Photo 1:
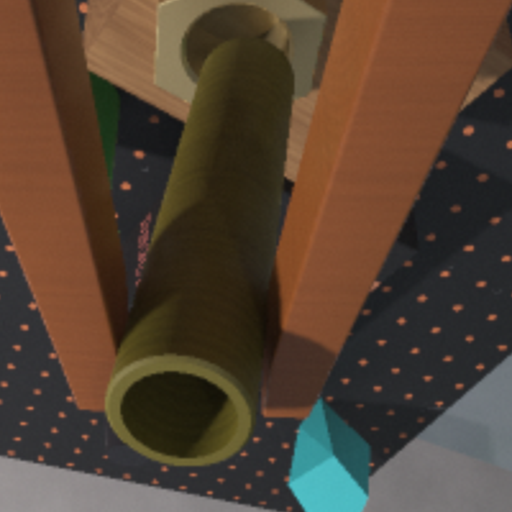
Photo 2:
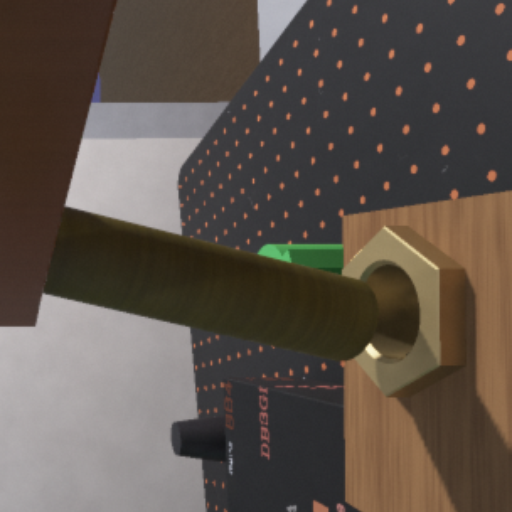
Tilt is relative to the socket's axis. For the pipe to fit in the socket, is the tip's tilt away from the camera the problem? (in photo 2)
Yes
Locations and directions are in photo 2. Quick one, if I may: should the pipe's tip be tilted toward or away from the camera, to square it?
Toward
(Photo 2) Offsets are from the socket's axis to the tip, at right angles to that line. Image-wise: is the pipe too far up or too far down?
Too far down
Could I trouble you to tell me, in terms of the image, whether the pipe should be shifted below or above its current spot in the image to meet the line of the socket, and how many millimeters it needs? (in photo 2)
Above, 2 mm
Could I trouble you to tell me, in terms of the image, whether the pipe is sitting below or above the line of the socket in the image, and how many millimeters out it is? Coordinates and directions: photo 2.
Below, 2 mm
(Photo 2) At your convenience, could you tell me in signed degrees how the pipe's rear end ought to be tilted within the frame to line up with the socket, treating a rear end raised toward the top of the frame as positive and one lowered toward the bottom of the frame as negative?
-12°
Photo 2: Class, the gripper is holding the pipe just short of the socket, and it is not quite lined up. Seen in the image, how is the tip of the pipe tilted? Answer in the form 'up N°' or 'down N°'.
down 12°
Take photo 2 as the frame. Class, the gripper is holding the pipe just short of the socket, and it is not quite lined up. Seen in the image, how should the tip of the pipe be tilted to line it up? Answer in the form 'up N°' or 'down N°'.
up 12°
